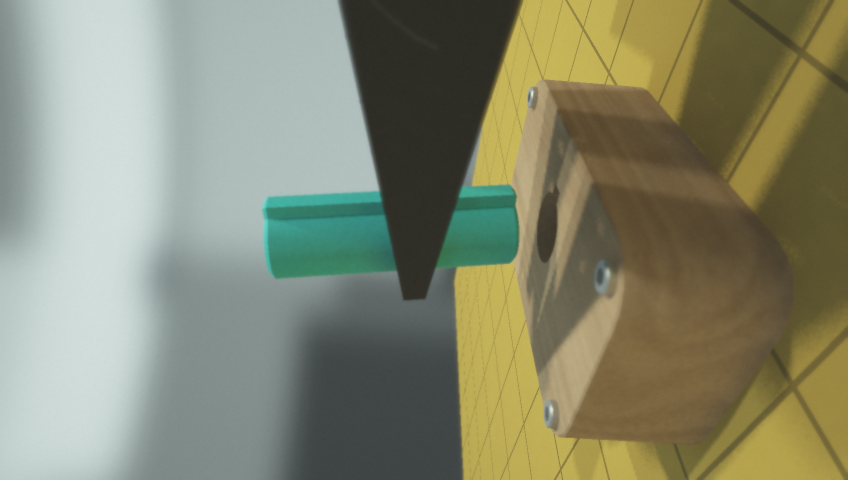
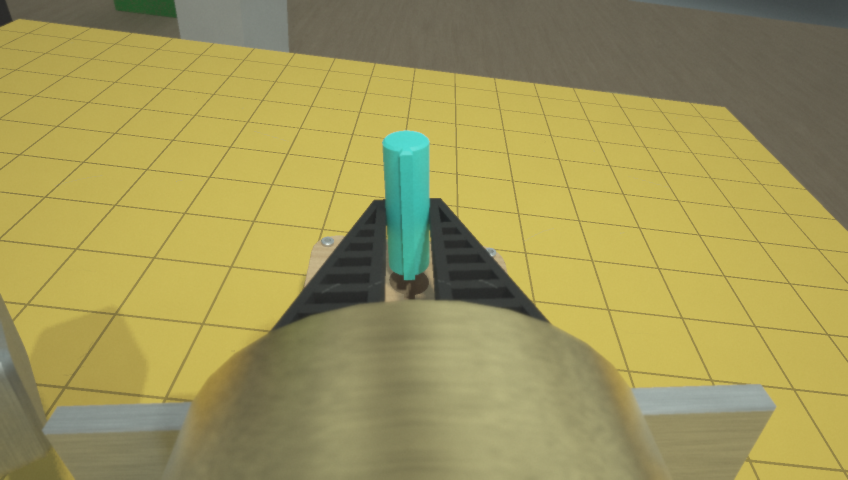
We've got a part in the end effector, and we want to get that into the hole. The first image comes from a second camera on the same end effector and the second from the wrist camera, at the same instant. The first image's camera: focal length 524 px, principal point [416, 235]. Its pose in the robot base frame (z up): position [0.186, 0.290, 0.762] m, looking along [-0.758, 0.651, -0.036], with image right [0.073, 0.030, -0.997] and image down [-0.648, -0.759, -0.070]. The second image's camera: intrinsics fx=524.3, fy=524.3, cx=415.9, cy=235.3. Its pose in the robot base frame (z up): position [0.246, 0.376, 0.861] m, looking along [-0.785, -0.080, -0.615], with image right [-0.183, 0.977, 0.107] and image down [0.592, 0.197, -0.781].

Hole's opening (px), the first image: [546, 227]
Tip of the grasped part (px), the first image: [510, 228]
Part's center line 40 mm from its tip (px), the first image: [310, 240]
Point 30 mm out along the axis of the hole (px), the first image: [399, 217]
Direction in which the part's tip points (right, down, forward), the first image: [0.99, -0.06, 0.09]
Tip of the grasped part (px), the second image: [409, 264]
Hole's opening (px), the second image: [409, 280]
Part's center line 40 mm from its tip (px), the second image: [406, 161]
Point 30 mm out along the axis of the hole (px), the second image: [418, 213]
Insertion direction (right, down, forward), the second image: [-0.11, 0.78, 0.61]
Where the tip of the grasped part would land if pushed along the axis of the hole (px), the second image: [407, 280]
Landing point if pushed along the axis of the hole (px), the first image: [546, 231]

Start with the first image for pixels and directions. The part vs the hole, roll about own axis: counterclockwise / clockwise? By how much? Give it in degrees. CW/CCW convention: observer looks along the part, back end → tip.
0°

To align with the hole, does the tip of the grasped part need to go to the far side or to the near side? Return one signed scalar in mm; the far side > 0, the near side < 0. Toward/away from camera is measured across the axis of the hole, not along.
0

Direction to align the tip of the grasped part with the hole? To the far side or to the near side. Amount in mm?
0 mm

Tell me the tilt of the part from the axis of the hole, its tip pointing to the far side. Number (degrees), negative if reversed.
+3

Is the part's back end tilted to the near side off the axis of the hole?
Yes

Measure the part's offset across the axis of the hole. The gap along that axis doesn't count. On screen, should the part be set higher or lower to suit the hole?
higher

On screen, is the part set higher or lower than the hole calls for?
lower

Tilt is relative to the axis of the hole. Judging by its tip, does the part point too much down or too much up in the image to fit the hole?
up

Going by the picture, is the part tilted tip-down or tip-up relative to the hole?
tip-up
